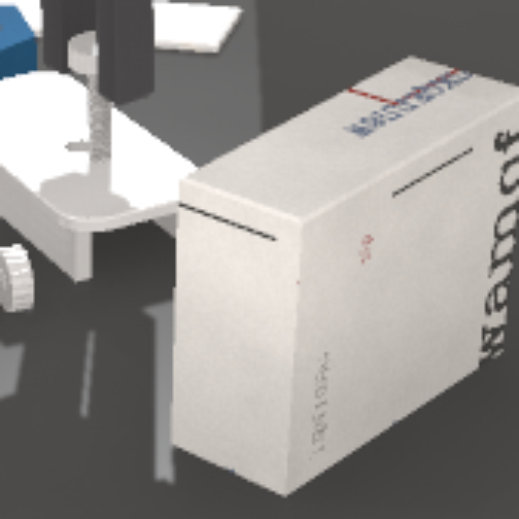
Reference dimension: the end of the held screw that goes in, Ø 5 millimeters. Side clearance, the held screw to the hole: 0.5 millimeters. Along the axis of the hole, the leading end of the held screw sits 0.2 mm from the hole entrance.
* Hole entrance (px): x=80, y=146
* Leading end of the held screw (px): x=99, y=156
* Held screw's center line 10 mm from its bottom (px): x=99, y=110
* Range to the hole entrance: 43.9 cm
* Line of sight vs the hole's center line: 64.4°
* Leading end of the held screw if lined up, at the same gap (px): x=80, y=145
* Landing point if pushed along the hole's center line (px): x=99, y=157

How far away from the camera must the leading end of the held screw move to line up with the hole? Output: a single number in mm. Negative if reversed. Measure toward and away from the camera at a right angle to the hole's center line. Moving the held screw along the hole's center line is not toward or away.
+5.2

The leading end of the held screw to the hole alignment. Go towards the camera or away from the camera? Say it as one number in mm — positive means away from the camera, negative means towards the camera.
+5.2

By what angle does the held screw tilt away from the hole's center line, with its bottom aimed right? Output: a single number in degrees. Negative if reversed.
+0.3

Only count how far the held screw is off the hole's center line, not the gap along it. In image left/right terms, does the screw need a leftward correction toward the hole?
Yes

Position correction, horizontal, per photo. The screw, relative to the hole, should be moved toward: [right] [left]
Left
